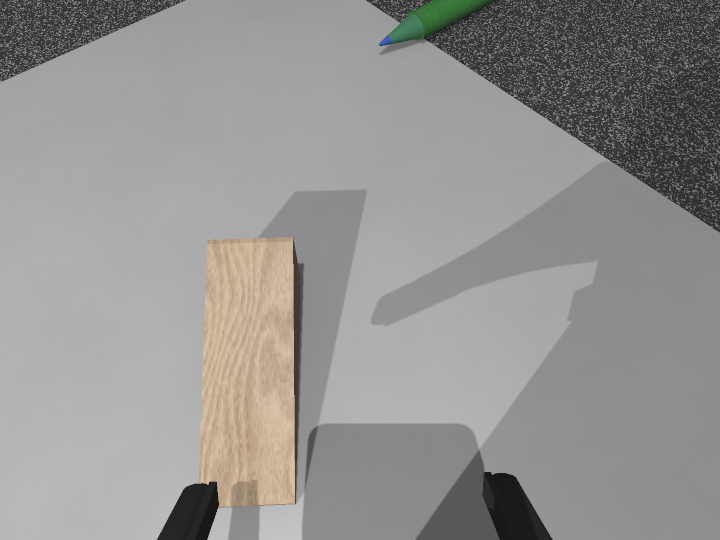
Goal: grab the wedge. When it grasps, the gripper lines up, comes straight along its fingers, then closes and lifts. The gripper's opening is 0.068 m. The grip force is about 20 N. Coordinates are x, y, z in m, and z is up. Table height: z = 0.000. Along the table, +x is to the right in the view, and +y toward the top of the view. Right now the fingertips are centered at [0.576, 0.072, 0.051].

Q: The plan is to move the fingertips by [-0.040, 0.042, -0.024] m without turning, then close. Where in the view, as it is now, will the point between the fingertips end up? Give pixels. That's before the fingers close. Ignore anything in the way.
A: [235, 362]

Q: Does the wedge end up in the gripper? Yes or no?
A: No

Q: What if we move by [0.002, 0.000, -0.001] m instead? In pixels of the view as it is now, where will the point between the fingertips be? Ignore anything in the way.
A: [359, 488]

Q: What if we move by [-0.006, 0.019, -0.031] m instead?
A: [333, 437]

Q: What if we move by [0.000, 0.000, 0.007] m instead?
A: [351, 483]

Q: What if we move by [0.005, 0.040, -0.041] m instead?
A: [365, 385]

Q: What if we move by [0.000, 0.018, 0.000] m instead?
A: [352, 418]
